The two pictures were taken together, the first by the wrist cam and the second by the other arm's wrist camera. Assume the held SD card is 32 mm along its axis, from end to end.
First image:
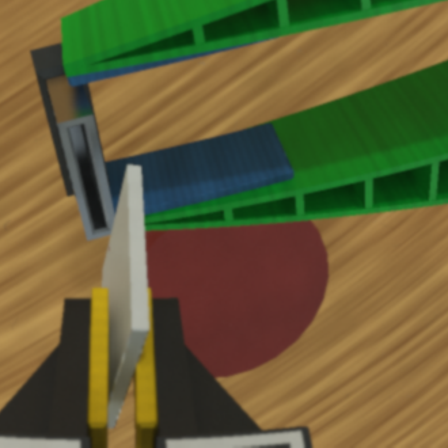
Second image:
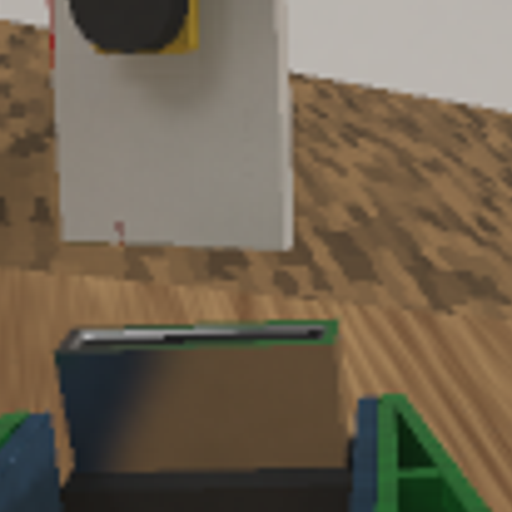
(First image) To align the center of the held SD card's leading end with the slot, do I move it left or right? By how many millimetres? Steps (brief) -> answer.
Leading end at (120, 221), slot at (90, 182)
Gap along the axis ≈ 10.8 mm
Pushed straight in, it lands at (106, 180)
Its miss has a component of 16.3 px right
Scale that way ≈ 5.8 px/mm
Offset = 16.3 / 5.8 = 2.8 mm
Final answer: left, 2.8 mm
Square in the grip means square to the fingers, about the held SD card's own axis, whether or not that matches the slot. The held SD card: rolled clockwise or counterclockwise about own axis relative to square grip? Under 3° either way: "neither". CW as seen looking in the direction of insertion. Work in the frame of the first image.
clockwise
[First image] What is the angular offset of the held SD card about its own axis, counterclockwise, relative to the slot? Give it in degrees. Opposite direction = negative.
-18
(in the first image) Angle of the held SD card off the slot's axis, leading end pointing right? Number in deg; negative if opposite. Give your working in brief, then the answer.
Leading end at (120, 221)
30 mm back along its center line: (122, 372)
If it were straight, that would be at (171, 366)
The difference has a component of 48.6 px left
At about 7.68 px/mm, that's 48.6 / 7.68 = 6.3 mm
Its rear end leans asin(6.3 / 30) = 12° that way, so its leading end points right
Final answer: +12
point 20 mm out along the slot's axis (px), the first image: (115, 263)
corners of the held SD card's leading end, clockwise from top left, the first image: (127, 163), (141, 165), (114, 270), (102, 269)
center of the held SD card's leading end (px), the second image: (174, 245)
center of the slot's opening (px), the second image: (199, 335)
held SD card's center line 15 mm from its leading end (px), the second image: (167, 85)
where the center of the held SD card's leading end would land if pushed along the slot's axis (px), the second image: (188, 348)
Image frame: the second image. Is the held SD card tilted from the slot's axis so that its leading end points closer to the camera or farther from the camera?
closer
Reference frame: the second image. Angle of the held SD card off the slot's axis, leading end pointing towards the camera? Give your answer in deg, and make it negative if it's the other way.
+11
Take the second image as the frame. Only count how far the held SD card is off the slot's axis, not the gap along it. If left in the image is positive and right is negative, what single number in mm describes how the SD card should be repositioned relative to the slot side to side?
-1.2 mm
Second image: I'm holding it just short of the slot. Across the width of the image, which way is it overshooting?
To the left.
